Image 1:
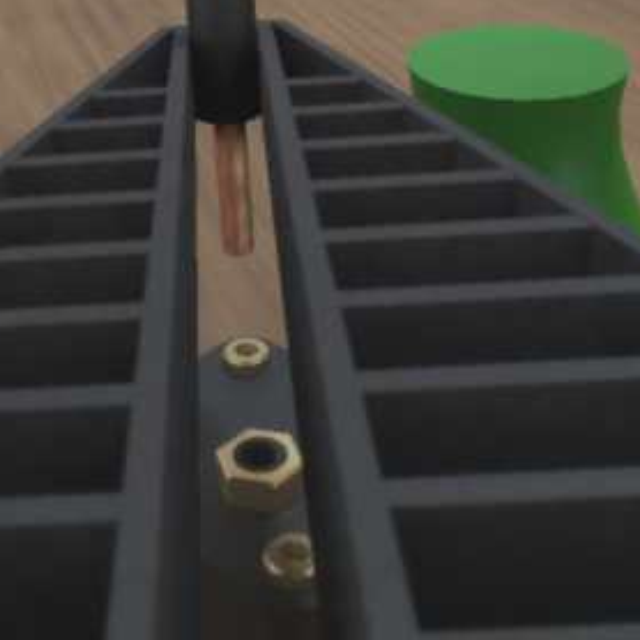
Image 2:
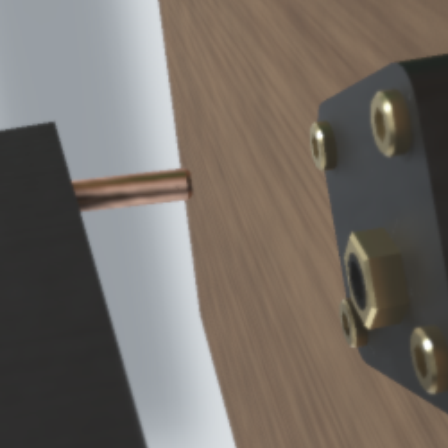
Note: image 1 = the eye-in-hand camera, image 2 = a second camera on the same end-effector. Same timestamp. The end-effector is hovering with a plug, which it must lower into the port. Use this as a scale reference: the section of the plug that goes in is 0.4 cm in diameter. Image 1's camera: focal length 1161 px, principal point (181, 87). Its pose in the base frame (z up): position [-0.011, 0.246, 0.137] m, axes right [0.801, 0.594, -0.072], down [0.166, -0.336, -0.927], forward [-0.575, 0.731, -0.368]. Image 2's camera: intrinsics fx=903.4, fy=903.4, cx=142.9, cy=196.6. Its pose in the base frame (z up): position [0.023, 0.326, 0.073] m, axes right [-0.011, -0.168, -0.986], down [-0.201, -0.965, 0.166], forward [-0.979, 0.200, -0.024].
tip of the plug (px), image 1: (238, 251)
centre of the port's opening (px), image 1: (260, 454)
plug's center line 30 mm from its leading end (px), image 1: (221, 16)
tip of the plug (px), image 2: (191, 183)
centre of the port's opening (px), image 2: (357, 281)
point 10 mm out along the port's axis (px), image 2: (264, 297)
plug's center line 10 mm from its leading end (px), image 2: (111, 192)
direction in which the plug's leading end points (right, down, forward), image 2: [0.99, -0.11, -0.05]
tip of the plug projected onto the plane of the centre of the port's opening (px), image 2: (306, 164)
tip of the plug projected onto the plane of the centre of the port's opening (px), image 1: (244, 349)
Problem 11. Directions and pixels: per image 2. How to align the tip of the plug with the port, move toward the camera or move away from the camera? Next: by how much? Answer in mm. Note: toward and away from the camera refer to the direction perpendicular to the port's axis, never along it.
toward, 15.0 mm
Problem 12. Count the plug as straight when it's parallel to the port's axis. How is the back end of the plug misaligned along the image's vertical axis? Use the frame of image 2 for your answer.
Tilted up
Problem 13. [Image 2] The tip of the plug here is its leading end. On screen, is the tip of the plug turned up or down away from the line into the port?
down
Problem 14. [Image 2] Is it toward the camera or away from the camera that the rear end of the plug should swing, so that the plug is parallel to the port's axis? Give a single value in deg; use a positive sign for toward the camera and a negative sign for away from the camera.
4
